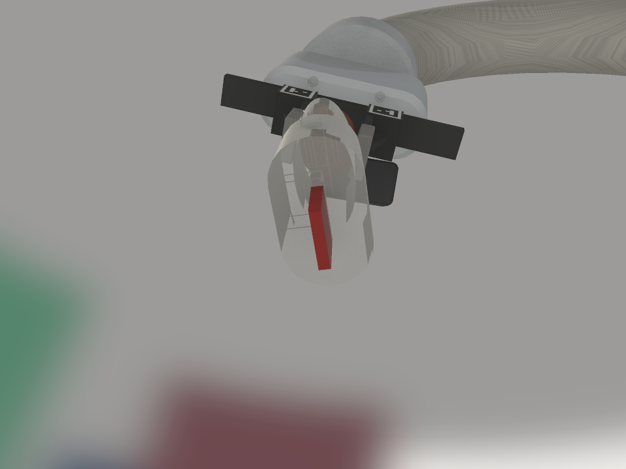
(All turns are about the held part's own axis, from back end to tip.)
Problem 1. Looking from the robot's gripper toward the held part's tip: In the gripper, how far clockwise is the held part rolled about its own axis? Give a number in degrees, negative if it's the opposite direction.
19.2
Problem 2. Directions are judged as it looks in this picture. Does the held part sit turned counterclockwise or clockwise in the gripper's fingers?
counterclockwise
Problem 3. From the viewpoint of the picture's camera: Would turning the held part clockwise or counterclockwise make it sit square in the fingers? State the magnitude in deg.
clockwise, 19.2 deg
